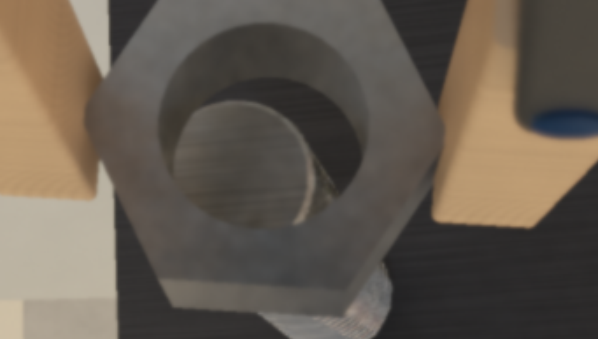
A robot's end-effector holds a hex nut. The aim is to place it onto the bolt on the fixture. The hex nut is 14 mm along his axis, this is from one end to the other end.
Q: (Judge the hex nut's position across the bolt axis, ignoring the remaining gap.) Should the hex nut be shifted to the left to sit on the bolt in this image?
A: Yes
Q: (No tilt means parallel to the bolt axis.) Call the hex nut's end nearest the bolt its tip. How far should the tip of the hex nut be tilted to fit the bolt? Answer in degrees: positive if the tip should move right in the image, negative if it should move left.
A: +9°
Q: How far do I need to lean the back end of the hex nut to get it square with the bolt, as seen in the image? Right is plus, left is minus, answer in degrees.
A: -9°
